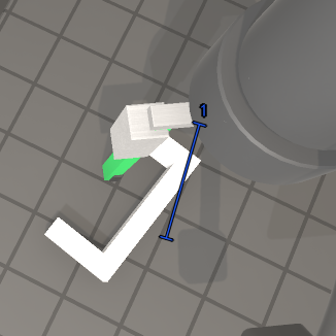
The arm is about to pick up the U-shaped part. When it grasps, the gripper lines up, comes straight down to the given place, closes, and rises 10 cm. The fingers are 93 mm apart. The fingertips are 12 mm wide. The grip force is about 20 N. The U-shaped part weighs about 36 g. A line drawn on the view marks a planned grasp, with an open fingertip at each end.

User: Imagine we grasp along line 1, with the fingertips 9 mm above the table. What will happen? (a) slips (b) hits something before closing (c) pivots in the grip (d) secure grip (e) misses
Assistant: a
